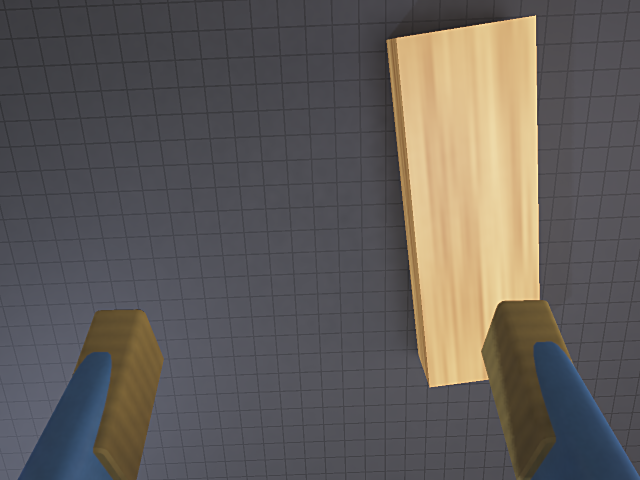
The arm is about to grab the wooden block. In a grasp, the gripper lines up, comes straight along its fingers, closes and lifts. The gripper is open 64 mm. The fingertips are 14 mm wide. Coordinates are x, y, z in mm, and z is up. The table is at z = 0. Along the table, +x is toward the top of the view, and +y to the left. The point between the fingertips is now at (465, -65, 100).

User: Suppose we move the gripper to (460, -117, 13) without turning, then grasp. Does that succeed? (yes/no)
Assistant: yes
